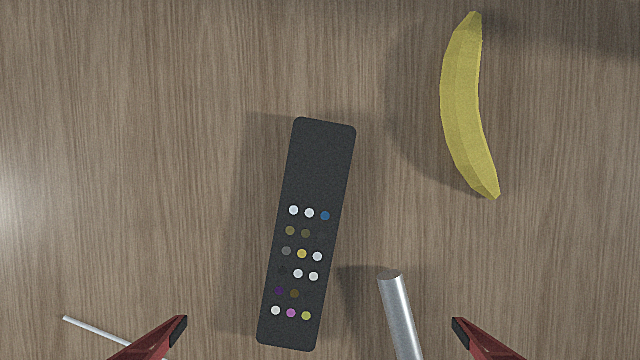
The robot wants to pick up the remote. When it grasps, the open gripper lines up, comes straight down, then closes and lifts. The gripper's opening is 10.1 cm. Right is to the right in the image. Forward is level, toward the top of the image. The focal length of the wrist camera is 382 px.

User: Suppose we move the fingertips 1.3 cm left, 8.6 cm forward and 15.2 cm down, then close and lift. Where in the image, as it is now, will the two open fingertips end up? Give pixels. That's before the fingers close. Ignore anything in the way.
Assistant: (235, 115) and (369, 116)

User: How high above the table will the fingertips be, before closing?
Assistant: 1.0 cm

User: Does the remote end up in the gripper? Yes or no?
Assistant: No

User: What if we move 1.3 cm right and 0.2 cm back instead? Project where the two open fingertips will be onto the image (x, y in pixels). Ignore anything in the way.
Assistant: (222, 325) and (486, 327)

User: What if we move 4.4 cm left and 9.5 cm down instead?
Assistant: (170, 248) and (330, 250)
